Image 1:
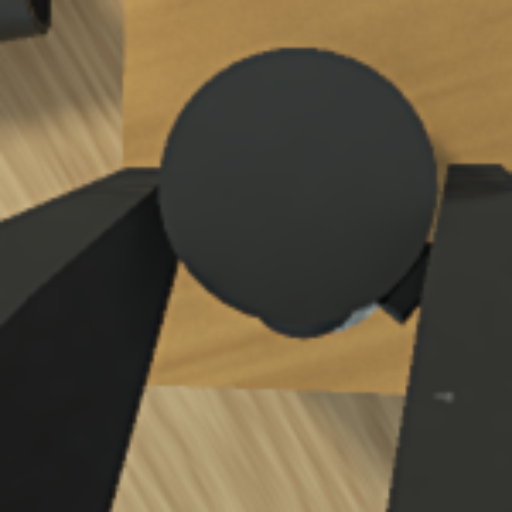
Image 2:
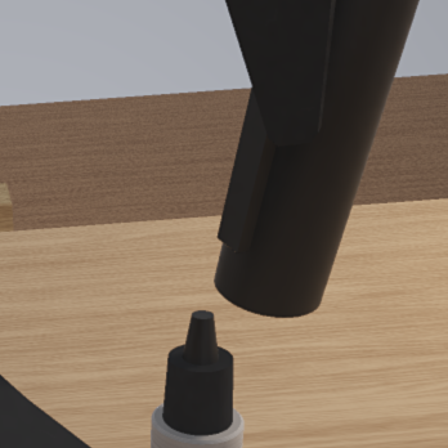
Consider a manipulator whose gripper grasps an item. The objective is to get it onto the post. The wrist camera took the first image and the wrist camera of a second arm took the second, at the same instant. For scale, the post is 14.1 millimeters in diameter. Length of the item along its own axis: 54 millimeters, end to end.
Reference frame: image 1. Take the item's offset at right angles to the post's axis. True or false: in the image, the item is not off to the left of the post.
True

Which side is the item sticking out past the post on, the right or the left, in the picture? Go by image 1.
right

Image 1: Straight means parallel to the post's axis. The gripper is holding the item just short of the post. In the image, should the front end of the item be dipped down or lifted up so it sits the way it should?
up

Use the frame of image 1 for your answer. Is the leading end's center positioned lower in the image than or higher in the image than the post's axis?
Higher
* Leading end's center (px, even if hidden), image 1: (302, 194)
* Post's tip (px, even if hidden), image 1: (293, 298)
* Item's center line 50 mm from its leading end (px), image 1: (299, 186)
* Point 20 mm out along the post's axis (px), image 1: (270, 345)
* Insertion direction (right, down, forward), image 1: [-0.03, -0.13, 0.99]
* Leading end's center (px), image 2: (266, 290)
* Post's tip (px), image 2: (202, 314)
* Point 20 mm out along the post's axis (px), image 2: (208, 215)
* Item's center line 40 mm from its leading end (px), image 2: (327, 71)
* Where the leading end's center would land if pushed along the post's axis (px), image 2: (263, 326)
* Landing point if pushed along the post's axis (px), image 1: (309, 182)
